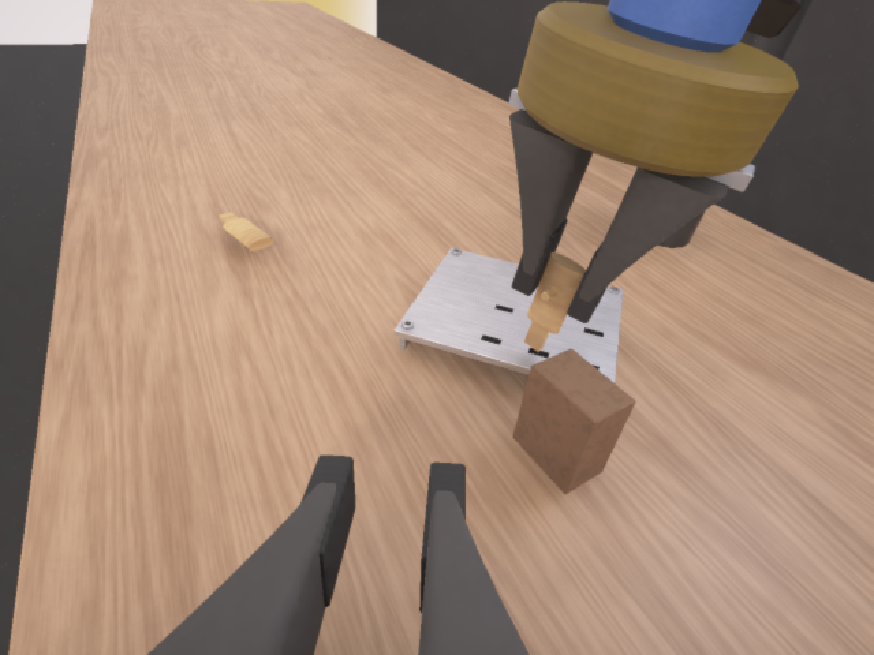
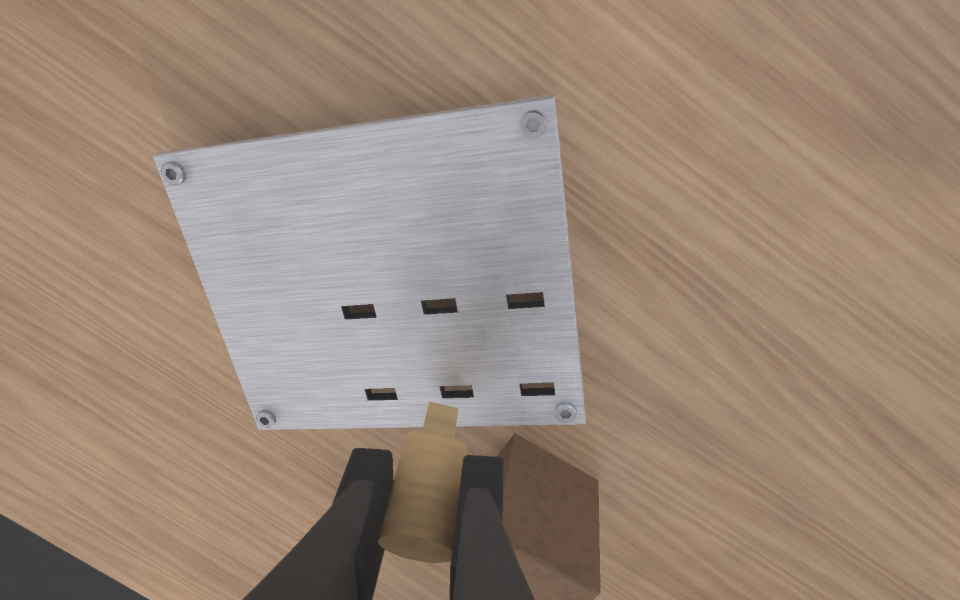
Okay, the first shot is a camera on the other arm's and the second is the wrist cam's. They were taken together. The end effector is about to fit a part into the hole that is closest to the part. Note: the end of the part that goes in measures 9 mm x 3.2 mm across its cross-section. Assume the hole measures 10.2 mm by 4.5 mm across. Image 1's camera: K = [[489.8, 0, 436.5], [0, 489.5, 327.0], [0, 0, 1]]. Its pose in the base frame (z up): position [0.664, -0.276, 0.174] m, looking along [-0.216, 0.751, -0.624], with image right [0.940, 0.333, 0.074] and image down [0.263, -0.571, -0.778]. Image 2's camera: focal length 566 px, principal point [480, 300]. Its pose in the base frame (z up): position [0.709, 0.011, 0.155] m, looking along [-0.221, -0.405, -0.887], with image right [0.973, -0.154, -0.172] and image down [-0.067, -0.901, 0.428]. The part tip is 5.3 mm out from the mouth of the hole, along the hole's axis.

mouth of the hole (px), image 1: [538, 352]
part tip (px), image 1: [532, 345]
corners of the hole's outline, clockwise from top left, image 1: [529, 347], [549, 352], [548, 358], [527, 352]
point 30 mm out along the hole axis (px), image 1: [552, 304]
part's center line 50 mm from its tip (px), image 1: [568, 262]
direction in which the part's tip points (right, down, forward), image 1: [-0.17, 0.73, 0.67]
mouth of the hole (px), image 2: [456, 391]
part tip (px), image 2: [442, 408]
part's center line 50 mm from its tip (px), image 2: [416, 548]
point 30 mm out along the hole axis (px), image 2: [432, 458]
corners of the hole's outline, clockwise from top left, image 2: [439, 386], [471, 385], [474, 397], [442, 398]
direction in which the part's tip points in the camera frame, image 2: [0.06, -0.44, 0.89]
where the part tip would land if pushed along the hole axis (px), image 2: [446, 398]
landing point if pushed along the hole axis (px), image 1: [530, 353]

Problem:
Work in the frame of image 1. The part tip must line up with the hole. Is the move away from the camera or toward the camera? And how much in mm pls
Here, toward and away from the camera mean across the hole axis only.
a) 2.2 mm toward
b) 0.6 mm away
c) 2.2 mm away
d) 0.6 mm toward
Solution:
c

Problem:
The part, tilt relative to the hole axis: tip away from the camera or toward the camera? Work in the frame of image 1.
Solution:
away

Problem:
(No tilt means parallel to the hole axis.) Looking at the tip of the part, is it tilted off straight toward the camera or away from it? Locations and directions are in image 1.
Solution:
Away

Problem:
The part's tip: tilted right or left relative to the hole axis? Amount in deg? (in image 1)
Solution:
left, 7°

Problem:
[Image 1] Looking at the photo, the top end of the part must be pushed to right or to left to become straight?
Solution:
left

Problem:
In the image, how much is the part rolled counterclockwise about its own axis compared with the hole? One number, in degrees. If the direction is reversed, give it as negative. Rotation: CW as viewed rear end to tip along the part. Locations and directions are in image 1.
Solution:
-23

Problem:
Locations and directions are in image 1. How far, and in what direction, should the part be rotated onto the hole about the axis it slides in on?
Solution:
23 degrees counterclockwise

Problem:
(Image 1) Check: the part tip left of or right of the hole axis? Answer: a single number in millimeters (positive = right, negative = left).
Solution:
-3.6

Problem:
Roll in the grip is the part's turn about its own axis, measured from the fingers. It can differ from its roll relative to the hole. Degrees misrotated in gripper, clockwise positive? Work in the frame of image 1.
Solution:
+12°

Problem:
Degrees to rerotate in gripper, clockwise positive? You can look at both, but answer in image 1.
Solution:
-12°
